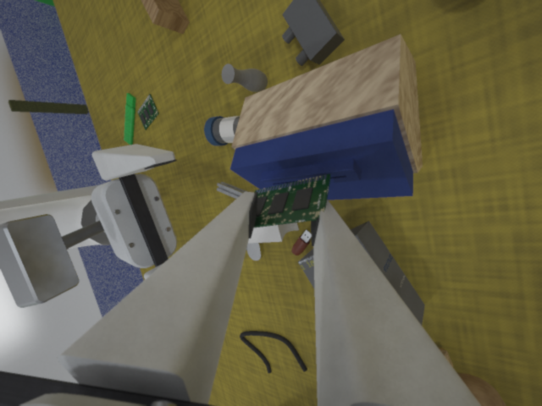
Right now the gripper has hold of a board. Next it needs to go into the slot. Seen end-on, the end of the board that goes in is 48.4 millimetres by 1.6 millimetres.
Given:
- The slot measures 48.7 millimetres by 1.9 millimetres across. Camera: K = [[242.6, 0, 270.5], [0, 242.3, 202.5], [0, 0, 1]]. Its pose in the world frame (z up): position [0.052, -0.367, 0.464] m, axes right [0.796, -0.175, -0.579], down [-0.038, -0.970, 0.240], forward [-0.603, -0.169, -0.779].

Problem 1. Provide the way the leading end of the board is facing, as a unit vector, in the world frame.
[-0.17, 0.51, -0.84]
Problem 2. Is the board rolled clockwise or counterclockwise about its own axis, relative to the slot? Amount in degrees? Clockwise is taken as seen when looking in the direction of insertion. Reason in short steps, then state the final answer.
Across its leading end, its midline runs from [256, 190] to [329, 174]
Matched to the slot, that would run from [257, 191] to [329, 173]
So it's rolled about 2° clockwise
Answer: 2 deg clockwise
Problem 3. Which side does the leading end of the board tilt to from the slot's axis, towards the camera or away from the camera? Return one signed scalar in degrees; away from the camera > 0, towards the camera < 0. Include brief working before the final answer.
If it were straight, the board would be seen about 66° from end-on
It's seen about 42° from end-on
Its rear end leans 66 - 42 = 24° towards the camera, so its leading end points away from the camera
Answer: 24
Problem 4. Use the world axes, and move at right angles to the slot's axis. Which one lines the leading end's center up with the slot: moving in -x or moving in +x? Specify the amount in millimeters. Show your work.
Move right ≈ 8.7 mm, along [0.83, -0.32, -0.45]
Move away from the camera ≈ 1.3 mm, along [-0.56, -0.48, -0.68]
x: 8.7 × 0.83 + 1.3 × -0.56 = 6.5 mm
Answer: 6.5 mm +x
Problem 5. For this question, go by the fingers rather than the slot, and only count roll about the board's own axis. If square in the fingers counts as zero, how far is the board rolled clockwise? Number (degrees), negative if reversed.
-30
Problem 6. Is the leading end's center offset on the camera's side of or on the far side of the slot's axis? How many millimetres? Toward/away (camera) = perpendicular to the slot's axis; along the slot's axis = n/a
1.3 mm to the camera's side
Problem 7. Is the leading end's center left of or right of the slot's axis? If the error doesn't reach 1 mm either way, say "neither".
left
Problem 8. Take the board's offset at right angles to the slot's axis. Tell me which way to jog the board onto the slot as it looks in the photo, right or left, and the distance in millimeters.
Right, 8.7 millimeters
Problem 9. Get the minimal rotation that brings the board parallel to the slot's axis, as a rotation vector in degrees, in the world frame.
[23, -6, -8]
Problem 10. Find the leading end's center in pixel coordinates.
[290, 183]
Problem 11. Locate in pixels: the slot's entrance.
[305, 180]
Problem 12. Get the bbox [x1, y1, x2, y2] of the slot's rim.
[272, 175, 346, 184]
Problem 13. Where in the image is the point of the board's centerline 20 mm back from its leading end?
[282, 207]
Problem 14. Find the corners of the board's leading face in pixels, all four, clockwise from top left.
[256, 189], [329, 173], [330, 175], [257, 191]
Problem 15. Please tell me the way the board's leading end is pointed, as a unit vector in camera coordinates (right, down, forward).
[0.26, -0.69, 0.67]
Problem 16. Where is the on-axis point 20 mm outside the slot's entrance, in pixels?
[300, 212]
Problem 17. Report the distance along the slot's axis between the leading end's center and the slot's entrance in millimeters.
4.0 mm
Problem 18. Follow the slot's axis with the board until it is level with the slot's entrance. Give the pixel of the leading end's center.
[291, 177]
